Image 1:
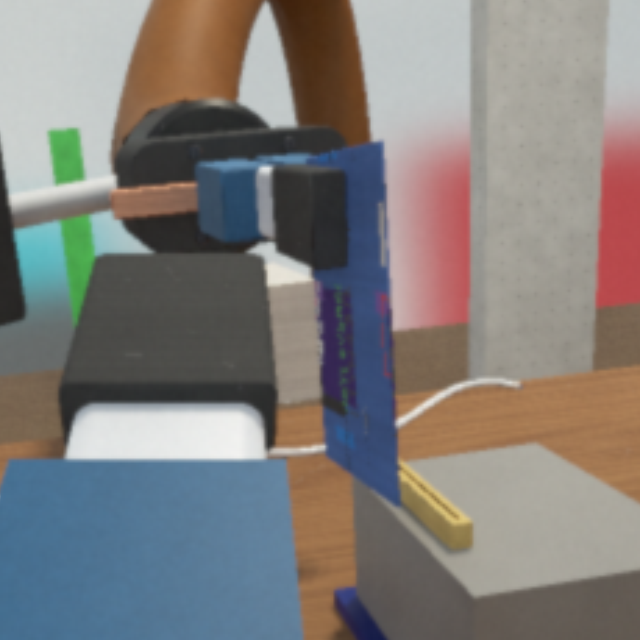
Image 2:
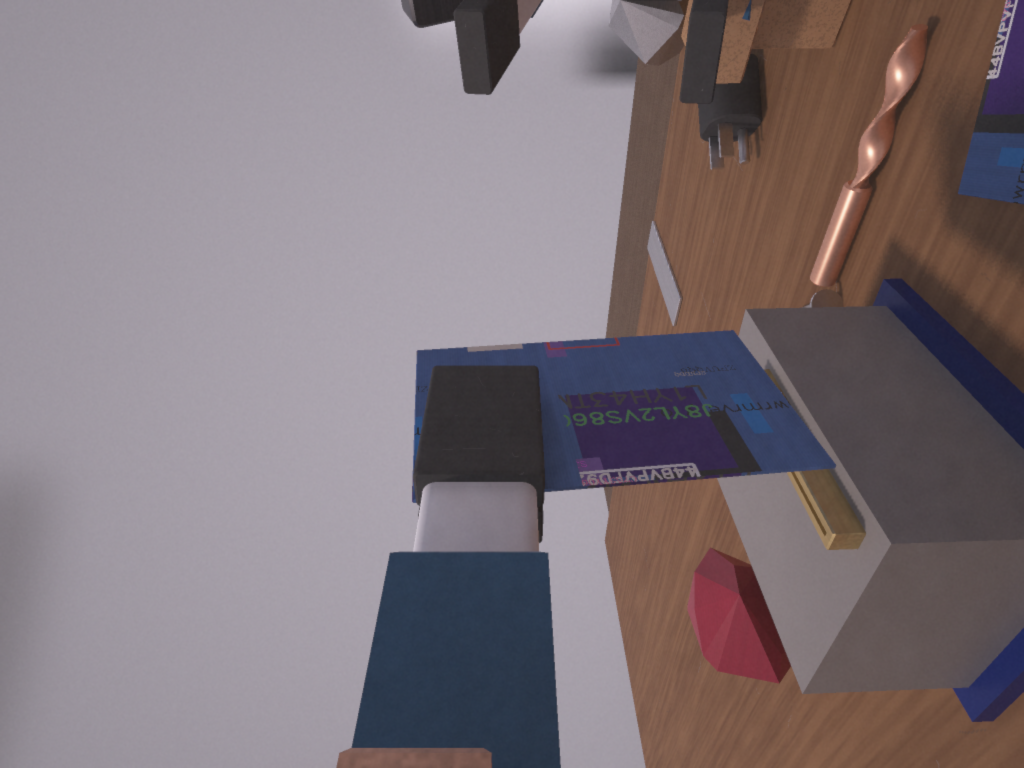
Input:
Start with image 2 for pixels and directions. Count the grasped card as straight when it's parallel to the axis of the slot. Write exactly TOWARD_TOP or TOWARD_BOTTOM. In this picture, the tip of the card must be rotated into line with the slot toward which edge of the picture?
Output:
TOWARD_BOTTOM

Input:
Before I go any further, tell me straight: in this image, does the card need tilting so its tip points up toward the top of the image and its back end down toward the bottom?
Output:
No

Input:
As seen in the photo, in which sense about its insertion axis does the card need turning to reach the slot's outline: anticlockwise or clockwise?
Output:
clockwise

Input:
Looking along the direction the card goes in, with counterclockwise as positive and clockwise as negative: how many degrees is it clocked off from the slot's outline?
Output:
3°

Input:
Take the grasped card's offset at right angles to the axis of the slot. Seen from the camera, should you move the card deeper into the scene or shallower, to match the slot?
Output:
Deeper

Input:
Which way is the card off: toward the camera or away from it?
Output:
Toward the camera, 10.3 mm.

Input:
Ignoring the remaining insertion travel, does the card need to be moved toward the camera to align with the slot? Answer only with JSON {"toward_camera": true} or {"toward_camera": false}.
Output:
{"toward_camera": false}

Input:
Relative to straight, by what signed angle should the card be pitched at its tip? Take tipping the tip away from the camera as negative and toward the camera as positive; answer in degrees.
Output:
+3°

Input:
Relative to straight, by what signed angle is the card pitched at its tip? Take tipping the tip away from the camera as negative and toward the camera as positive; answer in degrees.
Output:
-3°

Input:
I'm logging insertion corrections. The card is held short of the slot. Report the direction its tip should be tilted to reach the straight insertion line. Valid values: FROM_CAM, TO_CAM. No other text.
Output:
TO_CAM

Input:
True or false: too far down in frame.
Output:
False

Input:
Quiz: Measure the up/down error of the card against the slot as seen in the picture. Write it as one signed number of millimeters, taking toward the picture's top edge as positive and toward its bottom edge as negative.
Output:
+14.4 mm

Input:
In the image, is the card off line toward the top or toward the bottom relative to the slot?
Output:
Toward the top
